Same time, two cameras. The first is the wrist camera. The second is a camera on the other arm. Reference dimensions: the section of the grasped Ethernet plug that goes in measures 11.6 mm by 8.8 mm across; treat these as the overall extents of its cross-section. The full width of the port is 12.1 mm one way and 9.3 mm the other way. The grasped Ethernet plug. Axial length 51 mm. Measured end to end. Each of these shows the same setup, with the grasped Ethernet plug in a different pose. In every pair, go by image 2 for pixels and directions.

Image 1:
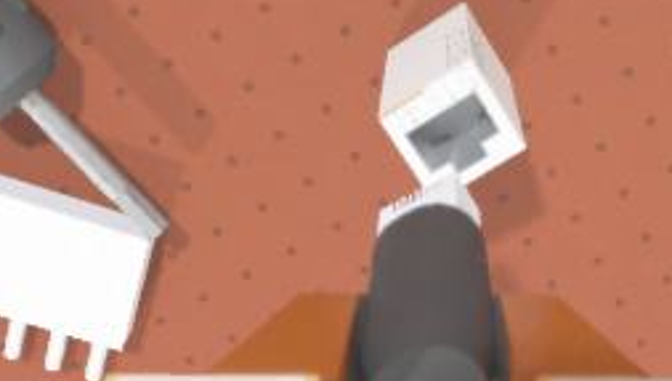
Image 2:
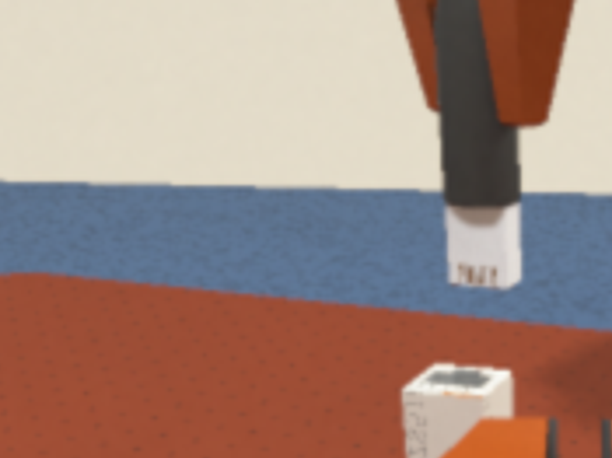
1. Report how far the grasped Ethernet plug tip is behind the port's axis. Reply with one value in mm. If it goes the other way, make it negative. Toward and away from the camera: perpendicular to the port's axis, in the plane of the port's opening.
+0.1

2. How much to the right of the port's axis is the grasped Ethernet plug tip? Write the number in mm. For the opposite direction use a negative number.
+6.1

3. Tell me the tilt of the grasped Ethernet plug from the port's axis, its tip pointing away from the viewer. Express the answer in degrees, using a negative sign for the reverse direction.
0.0

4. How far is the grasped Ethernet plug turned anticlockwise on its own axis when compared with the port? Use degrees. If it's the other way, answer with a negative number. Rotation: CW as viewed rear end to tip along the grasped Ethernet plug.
-2.4

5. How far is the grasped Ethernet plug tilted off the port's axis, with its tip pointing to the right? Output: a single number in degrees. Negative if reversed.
0.0

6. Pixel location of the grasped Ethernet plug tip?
(485, 282)

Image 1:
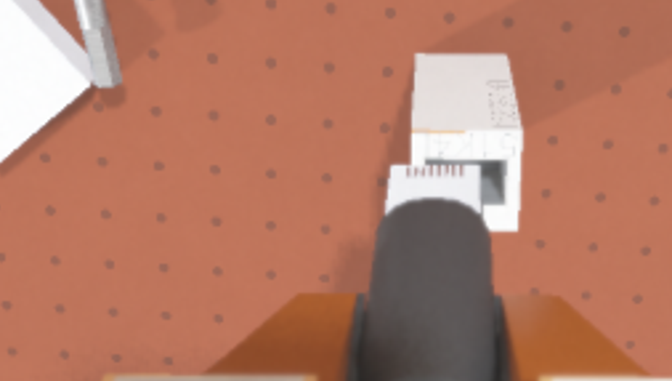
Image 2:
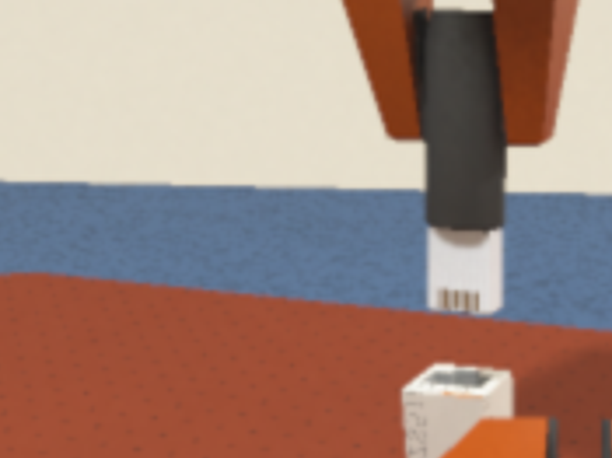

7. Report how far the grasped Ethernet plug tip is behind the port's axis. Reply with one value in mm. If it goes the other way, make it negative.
-6.3

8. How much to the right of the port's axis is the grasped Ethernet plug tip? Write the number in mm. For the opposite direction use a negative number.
+2.1

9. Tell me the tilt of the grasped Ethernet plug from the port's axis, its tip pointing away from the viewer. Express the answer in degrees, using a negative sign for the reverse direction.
-4.3

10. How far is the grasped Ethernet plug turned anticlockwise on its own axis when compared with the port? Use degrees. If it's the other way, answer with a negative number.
+1.9

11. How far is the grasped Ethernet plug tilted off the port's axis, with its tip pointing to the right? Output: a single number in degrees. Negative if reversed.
-2.9

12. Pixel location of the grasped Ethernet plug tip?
(465, 309)
